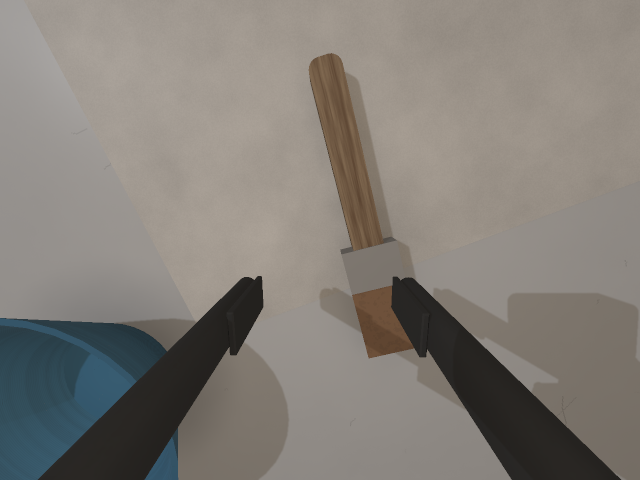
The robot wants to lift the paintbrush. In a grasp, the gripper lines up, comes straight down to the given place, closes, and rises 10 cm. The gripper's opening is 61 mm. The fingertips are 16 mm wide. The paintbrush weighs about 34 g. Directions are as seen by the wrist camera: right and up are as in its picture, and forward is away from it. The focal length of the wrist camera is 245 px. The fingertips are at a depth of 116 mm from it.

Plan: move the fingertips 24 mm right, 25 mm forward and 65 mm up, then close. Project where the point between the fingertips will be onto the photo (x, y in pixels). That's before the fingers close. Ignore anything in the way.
(366, 169)

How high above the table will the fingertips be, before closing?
5 mm

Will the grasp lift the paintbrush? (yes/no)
yes

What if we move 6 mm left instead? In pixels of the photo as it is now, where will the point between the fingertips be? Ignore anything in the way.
(315, 292)

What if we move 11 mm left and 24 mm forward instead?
(306, 282)
